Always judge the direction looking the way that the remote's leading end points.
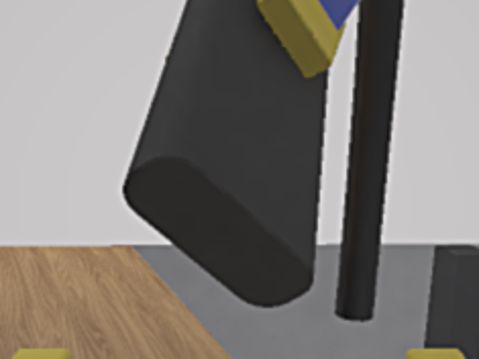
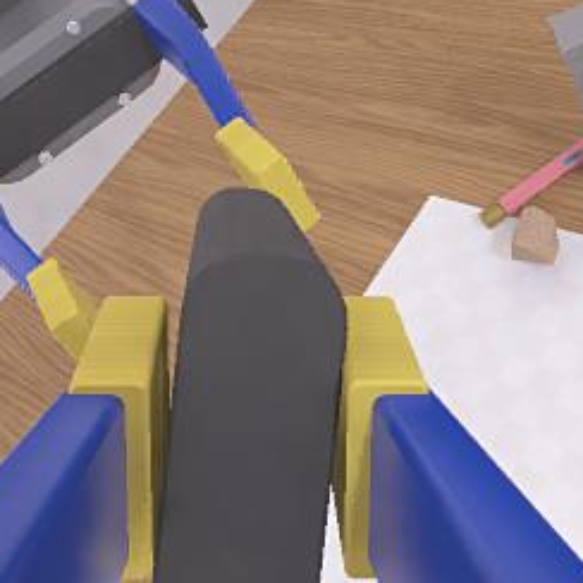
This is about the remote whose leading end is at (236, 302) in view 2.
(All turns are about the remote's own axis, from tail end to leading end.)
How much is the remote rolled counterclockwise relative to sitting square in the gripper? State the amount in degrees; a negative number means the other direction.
-6
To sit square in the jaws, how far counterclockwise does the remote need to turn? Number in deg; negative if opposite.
6
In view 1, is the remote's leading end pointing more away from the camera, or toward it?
Toward
